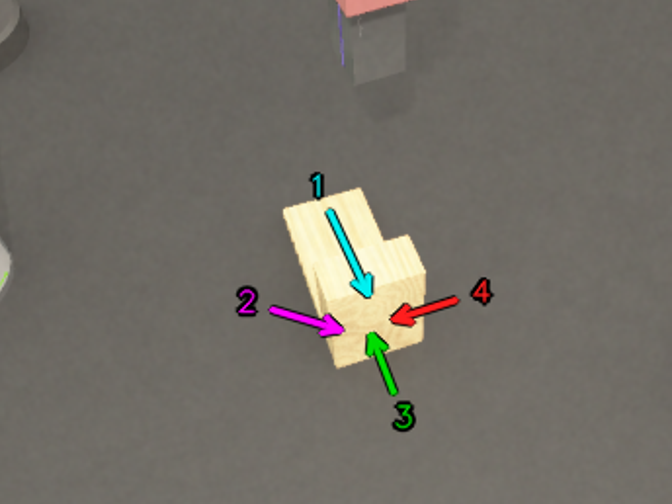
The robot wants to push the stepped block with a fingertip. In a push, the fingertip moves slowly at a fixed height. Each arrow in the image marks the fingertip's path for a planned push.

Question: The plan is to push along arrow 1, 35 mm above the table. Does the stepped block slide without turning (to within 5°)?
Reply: Yes
